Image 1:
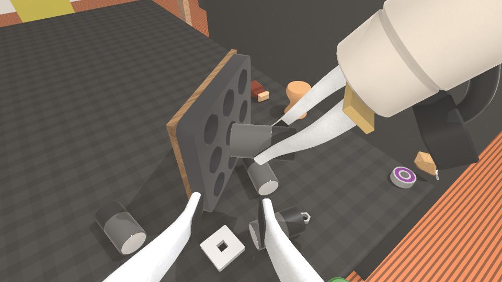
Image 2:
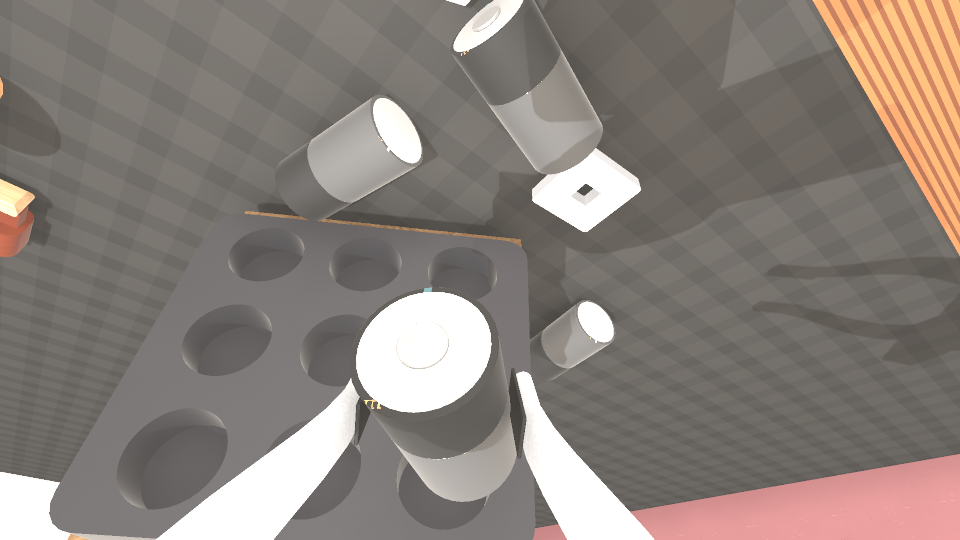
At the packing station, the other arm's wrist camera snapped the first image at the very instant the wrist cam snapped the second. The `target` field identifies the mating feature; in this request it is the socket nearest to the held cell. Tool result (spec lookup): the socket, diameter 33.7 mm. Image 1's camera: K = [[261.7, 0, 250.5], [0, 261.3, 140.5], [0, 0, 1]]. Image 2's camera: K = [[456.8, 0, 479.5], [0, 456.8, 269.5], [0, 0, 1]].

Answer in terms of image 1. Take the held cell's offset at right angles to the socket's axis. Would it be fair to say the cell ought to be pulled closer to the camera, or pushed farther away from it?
pushed

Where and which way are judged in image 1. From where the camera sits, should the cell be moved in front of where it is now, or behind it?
behind

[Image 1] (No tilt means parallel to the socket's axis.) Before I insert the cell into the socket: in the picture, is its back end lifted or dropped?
Lifted

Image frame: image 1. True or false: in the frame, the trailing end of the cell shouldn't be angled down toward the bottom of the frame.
False

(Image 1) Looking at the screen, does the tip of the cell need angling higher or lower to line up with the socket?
Higher

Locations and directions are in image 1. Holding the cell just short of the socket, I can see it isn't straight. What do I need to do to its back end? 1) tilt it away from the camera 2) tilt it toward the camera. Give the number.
2

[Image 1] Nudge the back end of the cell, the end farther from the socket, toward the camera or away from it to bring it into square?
Toward the camera

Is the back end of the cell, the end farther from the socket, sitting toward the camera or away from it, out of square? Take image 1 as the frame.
Away from it

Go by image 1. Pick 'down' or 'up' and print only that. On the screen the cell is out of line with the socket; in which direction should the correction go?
up

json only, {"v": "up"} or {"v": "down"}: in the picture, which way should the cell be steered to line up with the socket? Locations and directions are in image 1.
{"v": "up"}
